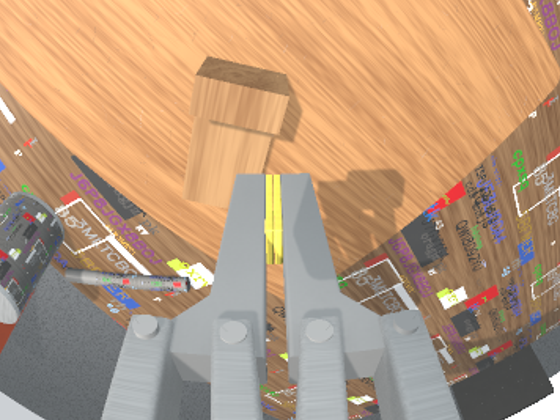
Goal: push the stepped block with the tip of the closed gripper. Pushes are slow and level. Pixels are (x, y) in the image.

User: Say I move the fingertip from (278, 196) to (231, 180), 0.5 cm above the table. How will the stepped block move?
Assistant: It slides, and turns clockwise by about 20° (seen from above).
